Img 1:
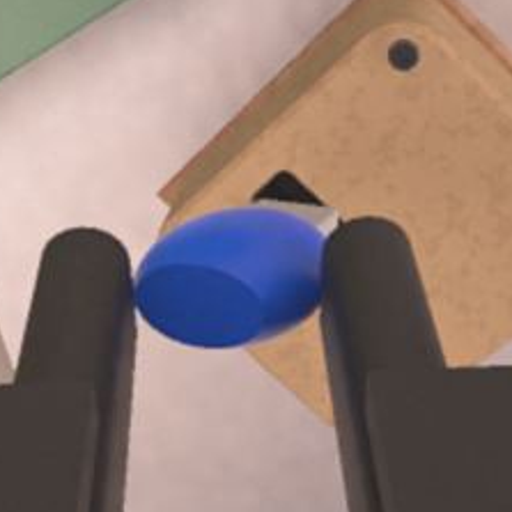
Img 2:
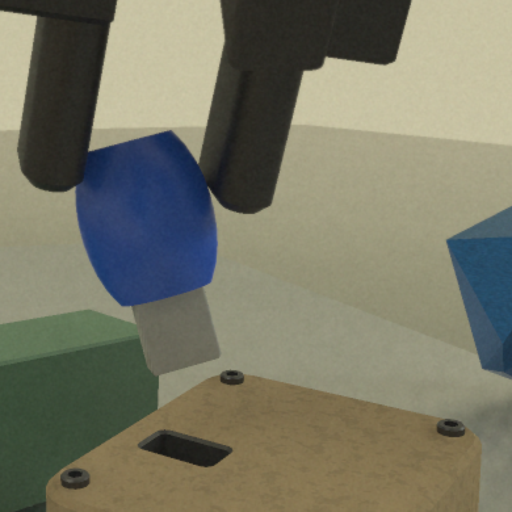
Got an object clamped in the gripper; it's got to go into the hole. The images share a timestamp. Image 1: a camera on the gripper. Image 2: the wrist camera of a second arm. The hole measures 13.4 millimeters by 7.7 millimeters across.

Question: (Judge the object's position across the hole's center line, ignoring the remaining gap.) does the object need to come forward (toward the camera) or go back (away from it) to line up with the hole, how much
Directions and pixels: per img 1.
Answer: back, 4.7 mm
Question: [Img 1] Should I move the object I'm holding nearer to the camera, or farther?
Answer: I should move it farther.
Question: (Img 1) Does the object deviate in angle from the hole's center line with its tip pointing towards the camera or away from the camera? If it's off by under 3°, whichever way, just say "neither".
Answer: away
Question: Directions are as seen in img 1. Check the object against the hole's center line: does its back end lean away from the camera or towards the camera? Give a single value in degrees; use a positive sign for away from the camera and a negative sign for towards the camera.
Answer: -9
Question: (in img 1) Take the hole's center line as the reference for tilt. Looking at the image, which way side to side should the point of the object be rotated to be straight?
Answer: Left
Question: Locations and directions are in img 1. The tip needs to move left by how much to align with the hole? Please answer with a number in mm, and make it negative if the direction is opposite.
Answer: 0.4
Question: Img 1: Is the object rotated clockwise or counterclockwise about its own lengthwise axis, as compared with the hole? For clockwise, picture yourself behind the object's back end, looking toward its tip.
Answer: counterclockwise
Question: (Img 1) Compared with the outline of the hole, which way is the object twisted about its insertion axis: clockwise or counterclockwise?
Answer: It's twisted counterclockwise.
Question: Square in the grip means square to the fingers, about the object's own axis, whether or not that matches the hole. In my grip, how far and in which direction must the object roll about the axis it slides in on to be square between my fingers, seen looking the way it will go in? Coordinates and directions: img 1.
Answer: 4° counterclockwise
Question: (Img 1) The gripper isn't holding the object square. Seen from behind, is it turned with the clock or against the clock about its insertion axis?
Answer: It's turned with the clock.
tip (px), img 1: [298, 223]
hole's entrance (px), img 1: [297, 214]
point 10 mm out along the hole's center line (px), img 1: [291, 243]
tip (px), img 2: [184, 364]
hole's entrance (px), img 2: [184, 447]
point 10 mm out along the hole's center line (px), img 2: [184, 390]
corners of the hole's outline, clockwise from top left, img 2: [137, 446], [162, 429], [232, 448], [208, 467]
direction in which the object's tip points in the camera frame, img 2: [0.26, 0.97, 0.03]
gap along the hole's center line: 12.6 mm
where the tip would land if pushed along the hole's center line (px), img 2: [185, 435]
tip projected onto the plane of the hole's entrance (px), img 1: [305, 187]
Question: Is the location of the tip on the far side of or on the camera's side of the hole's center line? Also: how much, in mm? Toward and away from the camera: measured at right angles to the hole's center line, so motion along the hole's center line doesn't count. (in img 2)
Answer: far side, 4.8 mm
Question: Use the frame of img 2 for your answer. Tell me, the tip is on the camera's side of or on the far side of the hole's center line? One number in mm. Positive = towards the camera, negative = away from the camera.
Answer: -4.8
